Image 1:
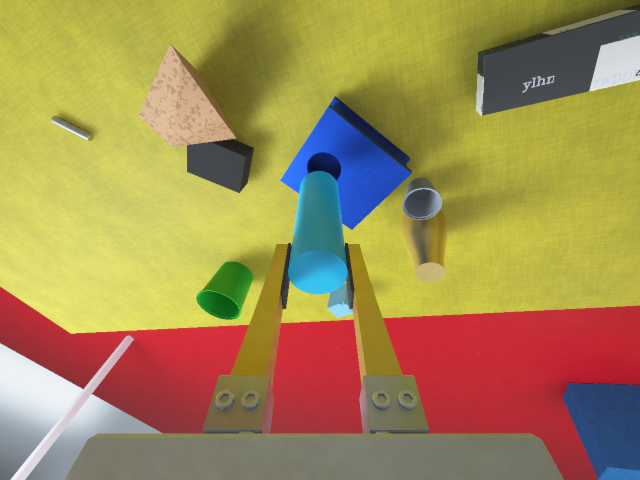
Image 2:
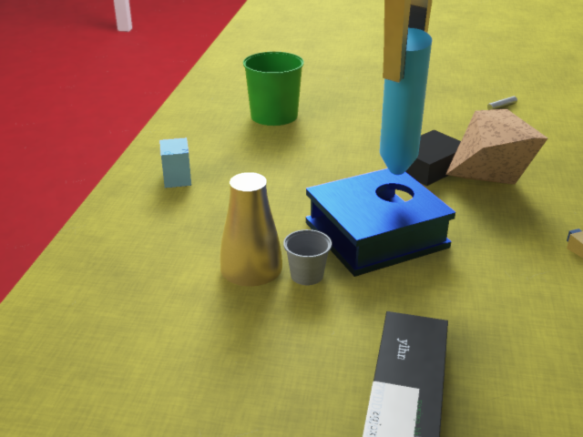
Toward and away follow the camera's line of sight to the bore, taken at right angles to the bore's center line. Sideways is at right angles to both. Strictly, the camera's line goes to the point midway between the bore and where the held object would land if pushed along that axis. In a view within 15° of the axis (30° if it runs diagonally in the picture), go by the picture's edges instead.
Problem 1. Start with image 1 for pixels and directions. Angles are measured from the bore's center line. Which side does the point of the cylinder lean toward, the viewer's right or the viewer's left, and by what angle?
The viewer's left, 9°
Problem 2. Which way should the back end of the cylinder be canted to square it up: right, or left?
It should be canted left.
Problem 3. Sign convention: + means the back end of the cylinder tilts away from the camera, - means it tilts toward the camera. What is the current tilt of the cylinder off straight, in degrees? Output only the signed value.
-8
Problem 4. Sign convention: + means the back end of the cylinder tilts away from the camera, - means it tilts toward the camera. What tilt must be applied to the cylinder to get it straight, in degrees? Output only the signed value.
+8
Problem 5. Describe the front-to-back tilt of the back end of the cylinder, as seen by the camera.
Leaning toward the camera
